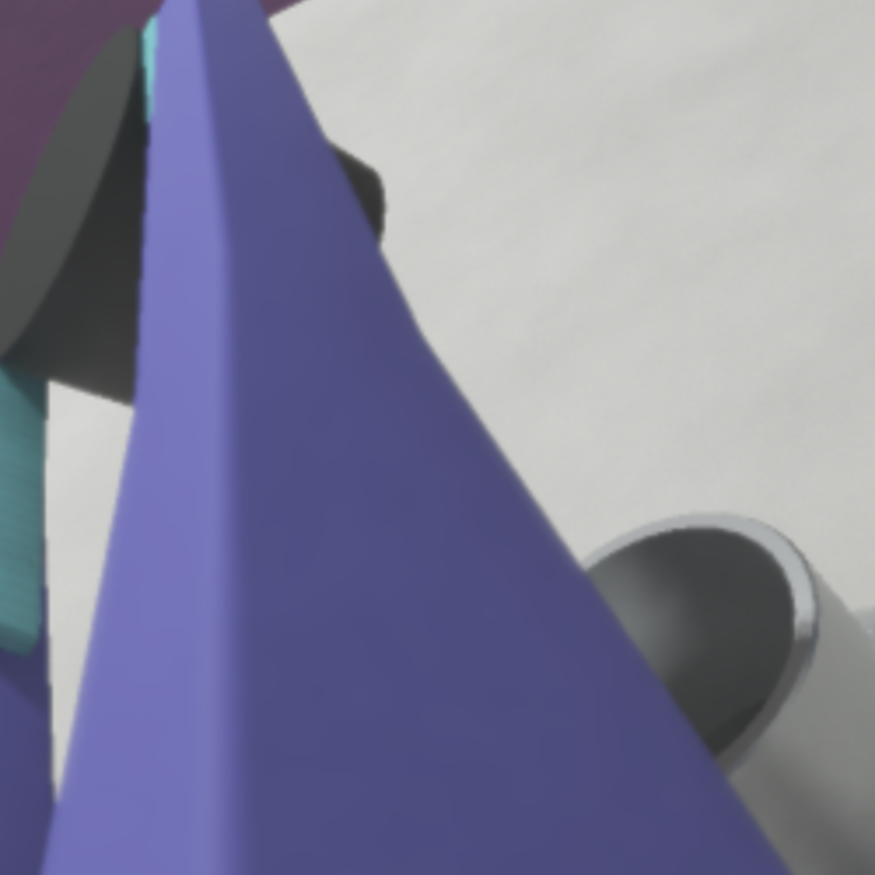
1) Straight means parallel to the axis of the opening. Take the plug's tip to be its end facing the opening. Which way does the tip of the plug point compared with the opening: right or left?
Right
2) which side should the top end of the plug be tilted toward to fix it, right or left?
right
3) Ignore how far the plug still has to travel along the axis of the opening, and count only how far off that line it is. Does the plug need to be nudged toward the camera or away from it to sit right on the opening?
Toward it
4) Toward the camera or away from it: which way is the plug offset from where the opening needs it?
Away
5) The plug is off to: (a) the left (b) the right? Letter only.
a
